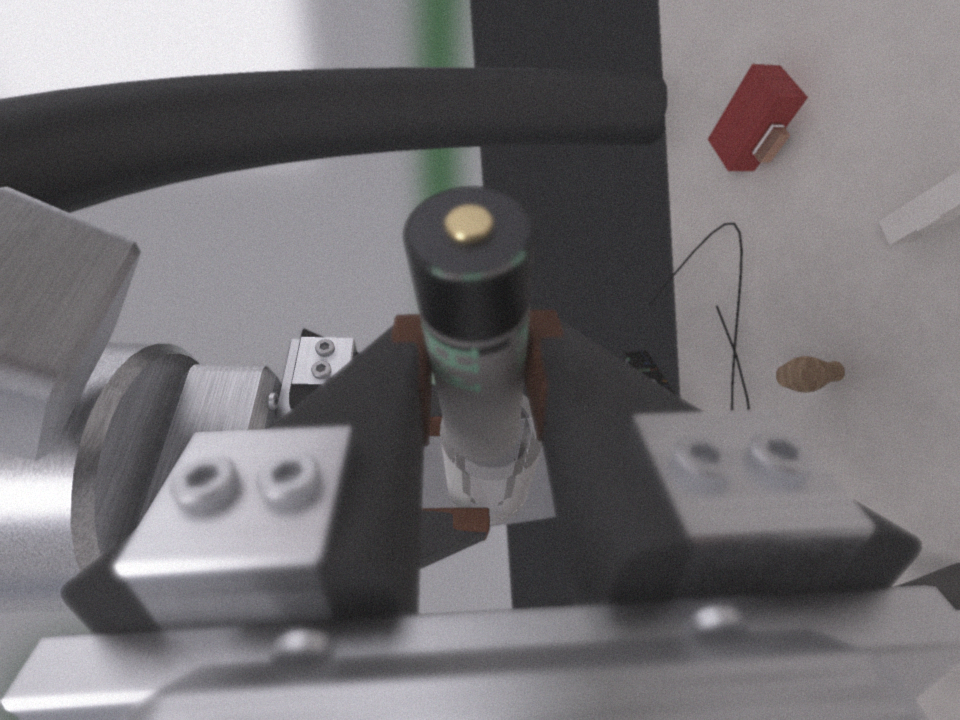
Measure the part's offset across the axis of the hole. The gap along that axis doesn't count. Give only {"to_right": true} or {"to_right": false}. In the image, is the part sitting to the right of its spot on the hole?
{"to_right": false}
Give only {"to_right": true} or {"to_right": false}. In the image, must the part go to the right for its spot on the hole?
{"to_right": true}
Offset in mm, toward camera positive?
3 mm
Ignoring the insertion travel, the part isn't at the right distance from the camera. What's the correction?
Move it farther from the camera.
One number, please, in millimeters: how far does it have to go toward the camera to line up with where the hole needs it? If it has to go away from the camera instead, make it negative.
-3 mm
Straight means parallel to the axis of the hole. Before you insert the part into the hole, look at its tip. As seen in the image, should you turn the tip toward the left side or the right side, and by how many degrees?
The left side, 2.5 degrees
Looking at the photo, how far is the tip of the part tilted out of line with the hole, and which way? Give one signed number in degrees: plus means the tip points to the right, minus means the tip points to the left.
2.5°
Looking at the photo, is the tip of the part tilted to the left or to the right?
To the right.
